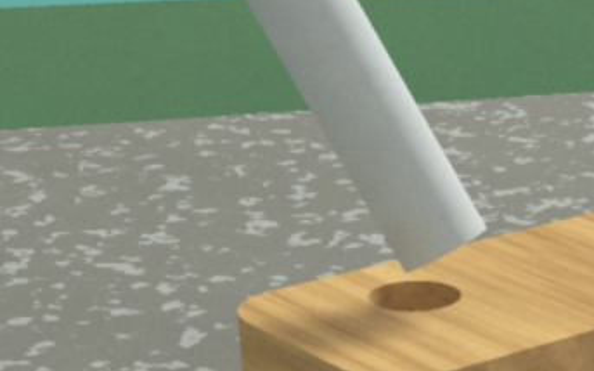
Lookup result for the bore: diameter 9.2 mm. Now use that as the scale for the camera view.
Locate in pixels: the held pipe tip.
(445, 249)

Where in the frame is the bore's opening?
(414, 295)

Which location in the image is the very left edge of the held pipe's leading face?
(404, 272)

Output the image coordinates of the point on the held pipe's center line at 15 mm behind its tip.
(367, 113)

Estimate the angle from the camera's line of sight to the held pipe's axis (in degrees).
84.5°

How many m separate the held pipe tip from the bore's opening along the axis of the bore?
0.006 m

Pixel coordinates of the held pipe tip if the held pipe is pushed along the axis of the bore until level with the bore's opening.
(447, 304)

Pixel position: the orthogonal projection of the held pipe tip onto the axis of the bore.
(412, 241)

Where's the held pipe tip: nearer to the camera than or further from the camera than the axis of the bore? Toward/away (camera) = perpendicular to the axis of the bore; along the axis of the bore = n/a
Nearer

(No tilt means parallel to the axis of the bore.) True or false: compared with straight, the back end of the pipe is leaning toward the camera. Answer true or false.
false

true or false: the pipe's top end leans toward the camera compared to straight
false

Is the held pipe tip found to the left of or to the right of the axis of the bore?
Right

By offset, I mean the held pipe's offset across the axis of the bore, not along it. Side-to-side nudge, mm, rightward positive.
-3 mm

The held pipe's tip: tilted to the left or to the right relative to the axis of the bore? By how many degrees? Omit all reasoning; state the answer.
Right, 27.6°
